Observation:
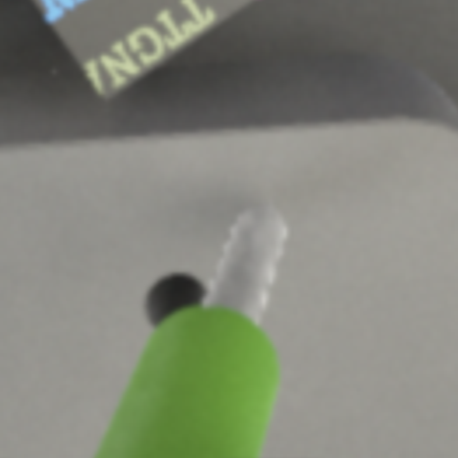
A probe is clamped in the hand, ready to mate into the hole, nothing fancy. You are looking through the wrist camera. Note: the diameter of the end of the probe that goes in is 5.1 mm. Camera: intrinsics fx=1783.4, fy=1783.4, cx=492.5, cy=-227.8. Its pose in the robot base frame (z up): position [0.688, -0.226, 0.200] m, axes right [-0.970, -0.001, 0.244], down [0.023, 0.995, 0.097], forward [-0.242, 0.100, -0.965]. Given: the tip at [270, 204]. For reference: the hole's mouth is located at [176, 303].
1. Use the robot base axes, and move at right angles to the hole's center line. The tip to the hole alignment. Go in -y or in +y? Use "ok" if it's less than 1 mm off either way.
+y
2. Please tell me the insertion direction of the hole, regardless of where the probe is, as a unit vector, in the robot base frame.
[0.00, 0.00, -1.00]
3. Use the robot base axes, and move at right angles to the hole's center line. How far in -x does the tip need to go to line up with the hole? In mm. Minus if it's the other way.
-9.3
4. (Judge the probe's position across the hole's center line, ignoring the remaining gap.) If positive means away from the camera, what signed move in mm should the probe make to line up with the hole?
+7.0 mm
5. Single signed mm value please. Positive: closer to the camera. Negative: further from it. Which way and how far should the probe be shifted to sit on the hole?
-7.0
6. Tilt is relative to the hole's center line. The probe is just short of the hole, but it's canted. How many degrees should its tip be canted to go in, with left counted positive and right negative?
+14°
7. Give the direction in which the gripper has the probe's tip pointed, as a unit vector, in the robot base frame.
[-0.24, 0.00, -0.97]
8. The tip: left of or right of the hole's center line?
right
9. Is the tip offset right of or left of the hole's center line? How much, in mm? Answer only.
right, 11.3 mm
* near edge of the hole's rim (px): [168, 274]
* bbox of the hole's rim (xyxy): [144, 272, 208, 334]
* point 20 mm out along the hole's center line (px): [193, 390]
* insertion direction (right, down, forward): [-0.24, -0.10, 0.97]
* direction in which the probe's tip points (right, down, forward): [0.00, -0.10, 0.99]
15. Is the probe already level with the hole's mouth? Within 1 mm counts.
yes
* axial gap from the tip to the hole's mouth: 0.2 mm
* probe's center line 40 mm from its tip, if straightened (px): [332, 373]
